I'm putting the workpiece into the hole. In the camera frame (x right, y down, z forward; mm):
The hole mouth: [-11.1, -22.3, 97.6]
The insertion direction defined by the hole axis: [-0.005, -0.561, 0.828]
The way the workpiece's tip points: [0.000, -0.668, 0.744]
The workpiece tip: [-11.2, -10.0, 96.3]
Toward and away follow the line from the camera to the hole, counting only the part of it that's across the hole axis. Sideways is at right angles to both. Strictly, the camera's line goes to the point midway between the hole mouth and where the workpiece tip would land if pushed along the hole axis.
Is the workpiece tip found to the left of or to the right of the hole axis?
right

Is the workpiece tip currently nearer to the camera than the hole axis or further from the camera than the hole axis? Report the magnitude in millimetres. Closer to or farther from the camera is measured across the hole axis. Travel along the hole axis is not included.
further, 9.1 mm

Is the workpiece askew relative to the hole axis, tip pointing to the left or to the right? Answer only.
left

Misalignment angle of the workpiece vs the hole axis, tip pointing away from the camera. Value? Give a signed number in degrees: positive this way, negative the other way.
-8
